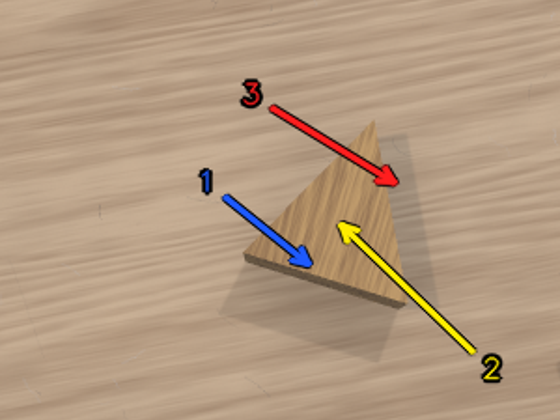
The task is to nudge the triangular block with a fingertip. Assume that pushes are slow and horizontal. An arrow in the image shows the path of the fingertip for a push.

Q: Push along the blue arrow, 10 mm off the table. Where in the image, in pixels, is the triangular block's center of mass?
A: [339, 230]

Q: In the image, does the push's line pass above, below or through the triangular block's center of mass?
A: Below it

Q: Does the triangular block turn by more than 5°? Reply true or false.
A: true
